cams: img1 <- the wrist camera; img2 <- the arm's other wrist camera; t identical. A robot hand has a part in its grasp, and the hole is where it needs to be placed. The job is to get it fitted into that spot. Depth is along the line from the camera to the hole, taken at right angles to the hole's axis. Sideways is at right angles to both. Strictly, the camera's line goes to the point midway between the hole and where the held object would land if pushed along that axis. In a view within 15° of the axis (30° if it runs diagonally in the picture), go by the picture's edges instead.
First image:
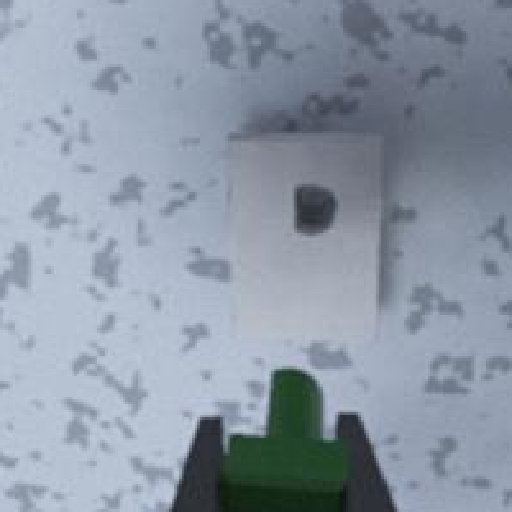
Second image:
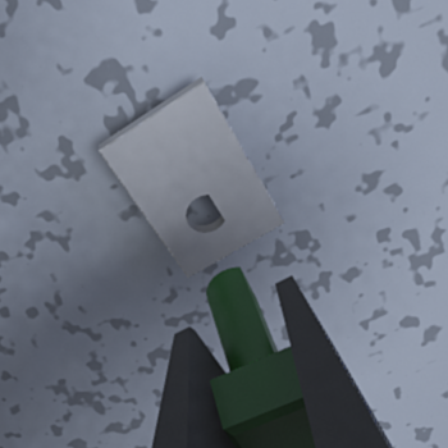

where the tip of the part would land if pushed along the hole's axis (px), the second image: [196, 181]
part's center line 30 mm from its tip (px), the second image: [276, 405]
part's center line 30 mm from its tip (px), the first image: [283, 500]
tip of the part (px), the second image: [233, 289]

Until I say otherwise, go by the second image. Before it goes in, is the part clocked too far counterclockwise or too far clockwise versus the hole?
clockwise

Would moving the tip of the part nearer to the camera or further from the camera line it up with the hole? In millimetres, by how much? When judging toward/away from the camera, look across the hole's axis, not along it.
further, 10.0 mm

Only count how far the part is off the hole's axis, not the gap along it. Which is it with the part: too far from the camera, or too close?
Too close to the camera, 10.0 mm.
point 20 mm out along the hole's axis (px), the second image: [218, 248]
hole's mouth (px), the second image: [206, 214]
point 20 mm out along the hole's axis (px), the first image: [308, 250]

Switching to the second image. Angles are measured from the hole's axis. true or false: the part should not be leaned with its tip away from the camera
false
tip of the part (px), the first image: [289, 398]
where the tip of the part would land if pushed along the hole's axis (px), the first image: [299, 253]
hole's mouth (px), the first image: [310, 209]
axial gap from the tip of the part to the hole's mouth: 54.7 mm
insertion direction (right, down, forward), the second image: [-0.03, -0.54, 0.84]

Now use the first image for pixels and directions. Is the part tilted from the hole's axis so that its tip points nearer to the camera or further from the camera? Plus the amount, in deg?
further, 7°

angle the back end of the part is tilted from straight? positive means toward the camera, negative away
+7°
